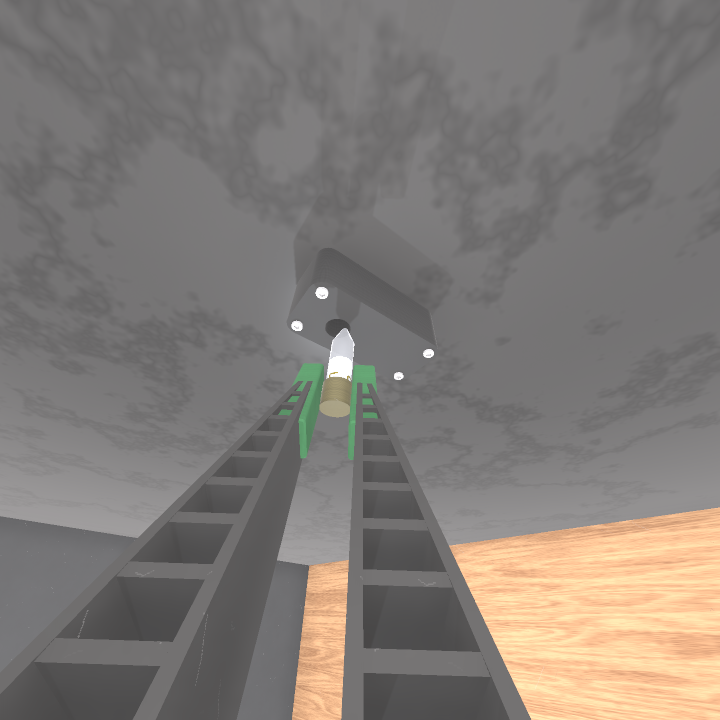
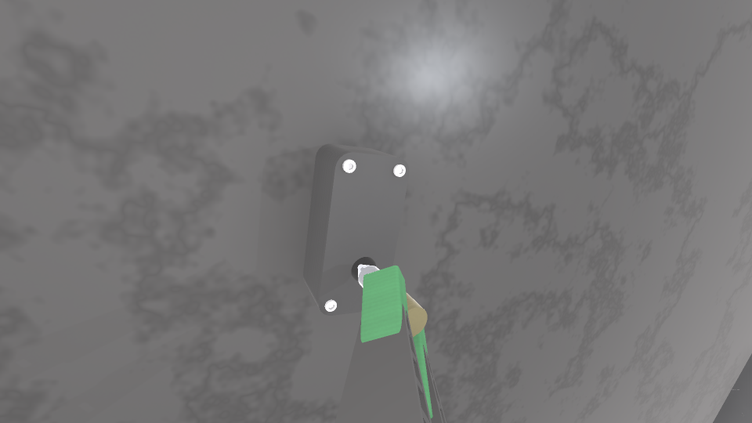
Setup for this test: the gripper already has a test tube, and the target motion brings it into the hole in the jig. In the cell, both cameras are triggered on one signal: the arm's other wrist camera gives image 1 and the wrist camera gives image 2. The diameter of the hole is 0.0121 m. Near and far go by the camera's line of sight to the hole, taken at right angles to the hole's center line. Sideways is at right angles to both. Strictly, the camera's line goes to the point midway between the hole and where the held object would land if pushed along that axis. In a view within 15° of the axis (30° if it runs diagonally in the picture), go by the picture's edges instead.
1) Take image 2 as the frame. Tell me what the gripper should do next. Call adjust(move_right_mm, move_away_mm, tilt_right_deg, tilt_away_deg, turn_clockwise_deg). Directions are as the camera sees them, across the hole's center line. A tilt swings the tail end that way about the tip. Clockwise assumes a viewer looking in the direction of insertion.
adjust(0.4, 3.6, 0, -2, 0)
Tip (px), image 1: (344, 330)
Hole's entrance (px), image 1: (337, 328)
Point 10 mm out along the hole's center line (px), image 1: (336, 343)
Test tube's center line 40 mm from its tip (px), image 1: (335, 403)
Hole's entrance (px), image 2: (363, 269)
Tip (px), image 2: (360, 267)
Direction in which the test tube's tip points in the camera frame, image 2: [-0.45, -0.31, 0.83]
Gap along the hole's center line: 2.0 mm
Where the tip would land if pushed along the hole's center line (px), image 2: (358, 265)
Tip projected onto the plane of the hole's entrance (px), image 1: (345, 327)
